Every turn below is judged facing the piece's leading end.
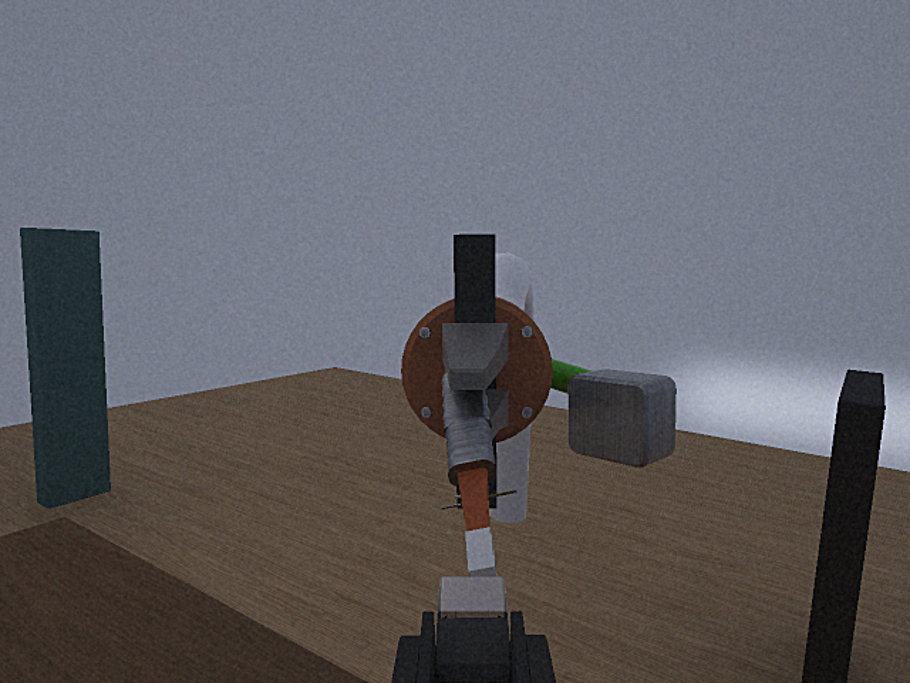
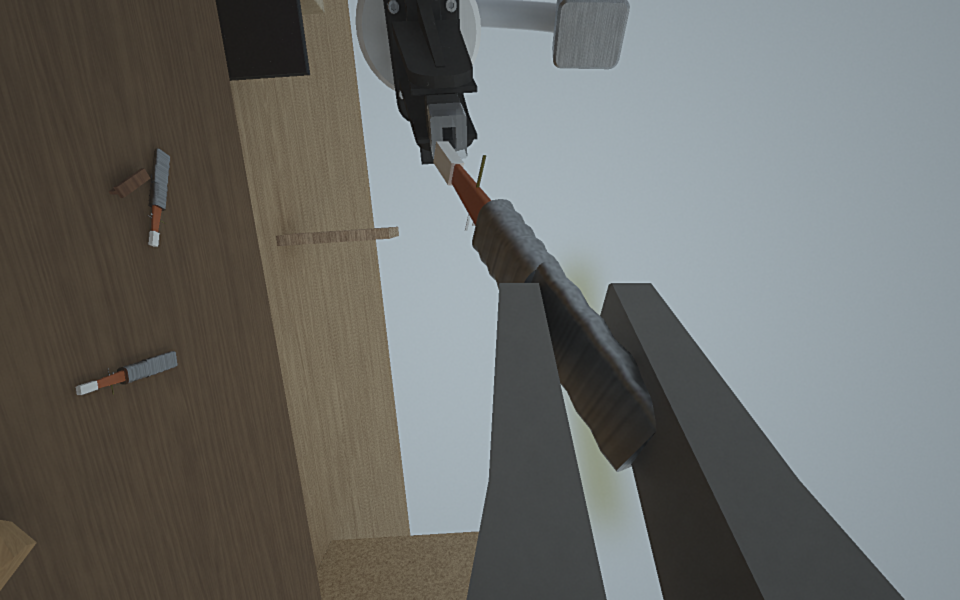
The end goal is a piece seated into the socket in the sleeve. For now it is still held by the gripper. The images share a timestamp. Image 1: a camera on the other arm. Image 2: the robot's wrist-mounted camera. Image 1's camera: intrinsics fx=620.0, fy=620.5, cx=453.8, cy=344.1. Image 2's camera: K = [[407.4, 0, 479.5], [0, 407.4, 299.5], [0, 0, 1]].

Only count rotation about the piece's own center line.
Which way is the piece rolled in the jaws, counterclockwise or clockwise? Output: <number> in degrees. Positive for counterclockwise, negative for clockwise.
13
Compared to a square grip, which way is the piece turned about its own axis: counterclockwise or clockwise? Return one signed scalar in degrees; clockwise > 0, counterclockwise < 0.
-13
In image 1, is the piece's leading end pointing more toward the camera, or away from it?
Toward
